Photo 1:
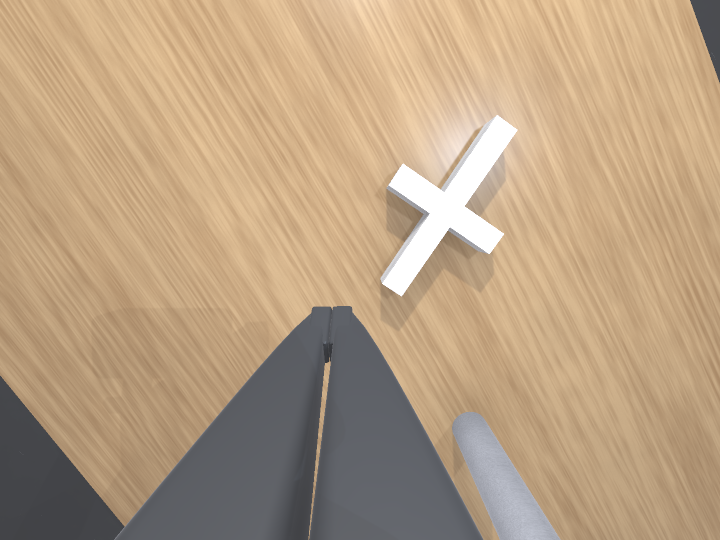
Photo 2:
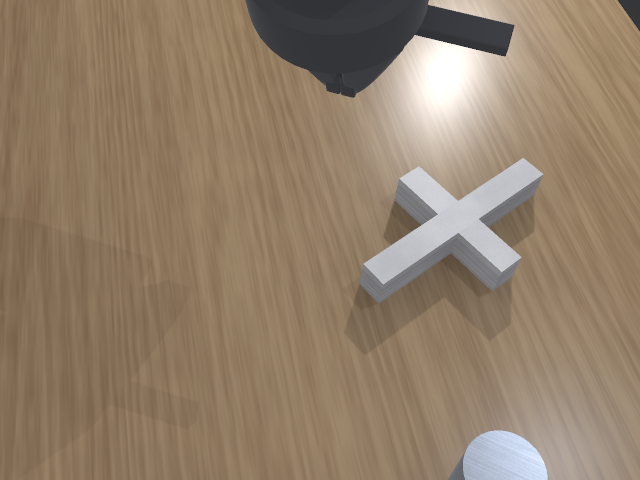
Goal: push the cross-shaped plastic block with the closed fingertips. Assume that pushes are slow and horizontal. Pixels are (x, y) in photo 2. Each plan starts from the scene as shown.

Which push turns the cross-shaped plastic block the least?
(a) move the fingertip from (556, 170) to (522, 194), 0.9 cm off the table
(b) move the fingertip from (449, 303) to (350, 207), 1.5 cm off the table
(a)

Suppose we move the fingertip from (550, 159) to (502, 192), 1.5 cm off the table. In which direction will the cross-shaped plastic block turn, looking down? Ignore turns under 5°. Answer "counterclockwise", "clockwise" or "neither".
neither

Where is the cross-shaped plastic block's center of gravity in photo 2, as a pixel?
(454, 227)

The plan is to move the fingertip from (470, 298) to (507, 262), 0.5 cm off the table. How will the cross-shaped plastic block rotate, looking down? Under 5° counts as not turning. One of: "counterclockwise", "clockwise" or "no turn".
counterclockwise

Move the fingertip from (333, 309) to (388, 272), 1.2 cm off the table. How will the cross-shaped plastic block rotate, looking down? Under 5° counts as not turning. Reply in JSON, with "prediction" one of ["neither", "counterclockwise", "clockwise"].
{"prediction": "neither"}
